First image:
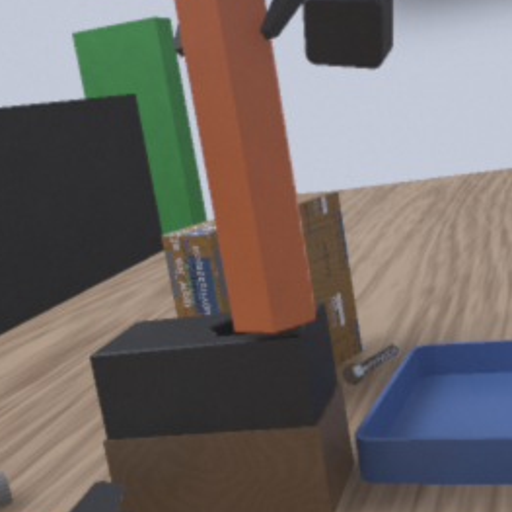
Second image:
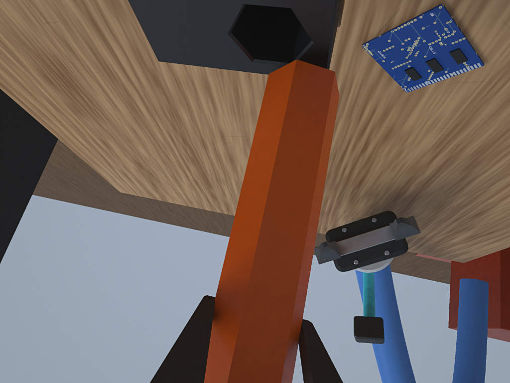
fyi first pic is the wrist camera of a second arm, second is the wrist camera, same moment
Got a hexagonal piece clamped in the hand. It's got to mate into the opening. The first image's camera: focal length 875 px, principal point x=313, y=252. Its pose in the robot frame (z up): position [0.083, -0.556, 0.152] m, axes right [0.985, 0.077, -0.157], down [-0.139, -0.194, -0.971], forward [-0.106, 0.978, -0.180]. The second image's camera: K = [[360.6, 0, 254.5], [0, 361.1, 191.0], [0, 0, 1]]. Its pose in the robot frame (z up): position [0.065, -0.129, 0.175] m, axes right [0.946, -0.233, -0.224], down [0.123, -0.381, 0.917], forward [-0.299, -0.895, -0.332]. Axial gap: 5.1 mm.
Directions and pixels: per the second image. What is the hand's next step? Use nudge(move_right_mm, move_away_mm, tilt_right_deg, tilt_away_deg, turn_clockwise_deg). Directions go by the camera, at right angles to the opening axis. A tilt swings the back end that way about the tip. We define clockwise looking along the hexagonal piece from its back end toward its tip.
nudge(-18.7, -15.8, -1, -2, -18)
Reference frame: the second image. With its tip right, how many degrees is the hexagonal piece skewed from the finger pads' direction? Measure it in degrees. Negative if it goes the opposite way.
-1
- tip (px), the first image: x=276, y=320
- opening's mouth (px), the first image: x=252, y=322
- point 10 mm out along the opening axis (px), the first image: x=247, y=297
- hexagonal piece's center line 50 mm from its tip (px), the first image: x=252, y=182
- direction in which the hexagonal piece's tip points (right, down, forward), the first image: [0.16, 0.96, 0.21]
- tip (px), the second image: x=304, y=83
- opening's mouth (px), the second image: x=269, y=38
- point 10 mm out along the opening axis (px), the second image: x=264, y=58
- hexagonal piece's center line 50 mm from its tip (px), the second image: x=283, y=189
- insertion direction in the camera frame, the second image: [0.22, -0.92, 0.33]
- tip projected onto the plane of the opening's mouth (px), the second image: x=306, y=74
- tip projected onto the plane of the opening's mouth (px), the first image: x=278, y=333
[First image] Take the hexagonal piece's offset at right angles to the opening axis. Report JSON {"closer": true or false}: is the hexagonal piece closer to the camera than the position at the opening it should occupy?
{"closer": true}
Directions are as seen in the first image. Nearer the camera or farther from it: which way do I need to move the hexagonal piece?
Farther from it.
